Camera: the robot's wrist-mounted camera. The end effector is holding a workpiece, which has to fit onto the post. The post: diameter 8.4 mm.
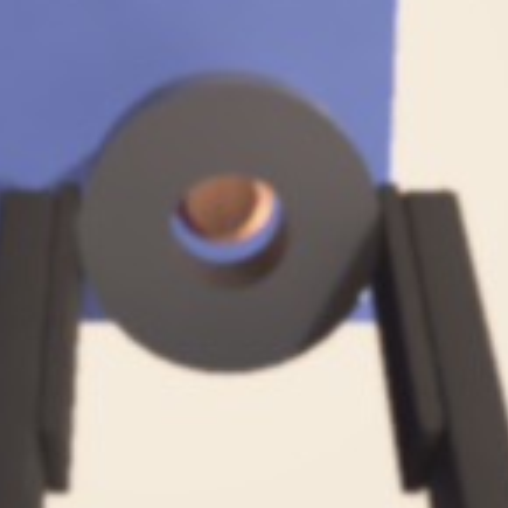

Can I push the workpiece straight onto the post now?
Yes. It's lined up and straight, so guide it straight on.
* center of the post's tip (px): x=223, y=199
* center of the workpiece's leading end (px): x=224, y=208
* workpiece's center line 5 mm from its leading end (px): x=228, y=225
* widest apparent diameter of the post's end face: 72 px
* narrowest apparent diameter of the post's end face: 69 px
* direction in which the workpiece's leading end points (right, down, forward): [-0.01, -0.21, 0.98]
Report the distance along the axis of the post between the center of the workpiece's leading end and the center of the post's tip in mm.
Can't tell exactly when looking along the axis: about 0 to 8 mm. A side view would settle it.
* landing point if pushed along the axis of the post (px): x=222, y=197
